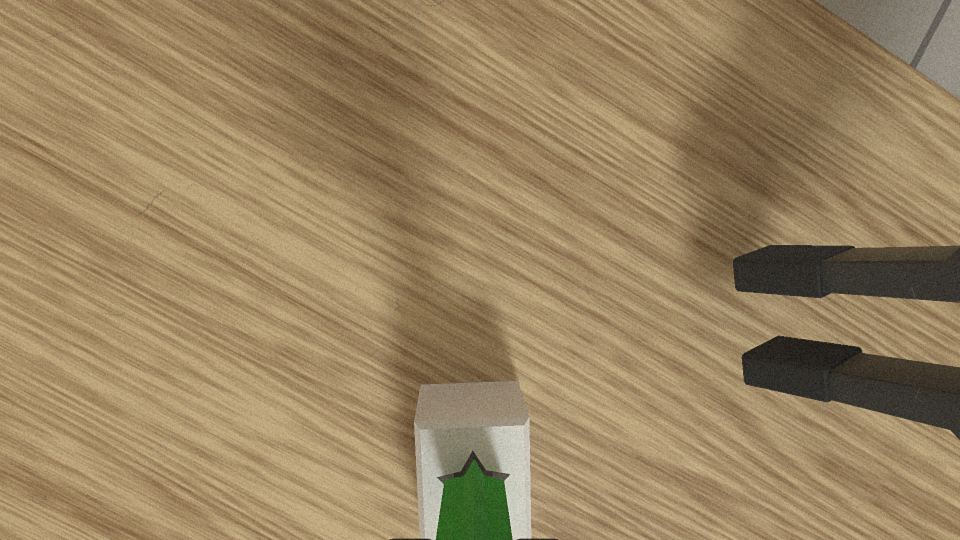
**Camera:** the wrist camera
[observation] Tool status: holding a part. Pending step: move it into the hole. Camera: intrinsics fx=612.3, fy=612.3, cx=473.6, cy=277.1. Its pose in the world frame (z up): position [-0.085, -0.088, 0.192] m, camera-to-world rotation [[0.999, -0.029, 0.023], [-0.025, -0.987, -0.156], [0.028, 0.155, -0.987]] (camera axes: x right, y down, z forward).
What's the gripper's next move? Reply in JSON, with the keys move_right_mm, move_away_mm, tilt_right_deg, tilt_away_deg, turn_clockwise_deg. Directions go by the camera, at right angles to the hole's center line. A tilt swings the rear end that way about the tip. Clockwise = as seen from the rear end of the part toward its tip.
{"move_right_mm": 0.0, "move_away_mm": -0.1, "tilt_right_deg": 1, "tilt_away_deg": 9, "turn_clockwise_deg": -2}
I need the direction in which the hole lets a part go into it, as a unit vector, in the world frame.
[0.00, 0.00, -1.00]
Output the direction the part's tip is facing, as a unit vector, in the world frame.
[0.02, -0.15, -0.99]
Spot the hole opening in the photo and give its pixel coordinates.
[473, 486]
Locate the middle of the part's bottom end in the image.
[474, 489]
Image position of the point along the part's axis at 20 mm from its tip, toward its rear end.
[474, 518]
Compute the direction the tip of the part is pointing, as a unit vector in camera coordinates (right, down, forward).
[0.00, 0.00, 1.00]
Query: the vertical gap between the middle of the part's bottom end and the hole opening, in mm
1.5 mm
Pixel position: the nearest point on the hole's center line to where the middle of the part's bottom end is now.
[474, 489]
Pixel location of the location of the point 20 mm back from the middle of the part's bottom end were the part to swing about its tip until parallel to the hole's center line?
[476, 530]
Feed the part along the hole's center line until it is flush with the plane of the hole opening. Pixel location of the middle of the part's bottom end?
[474, 487]
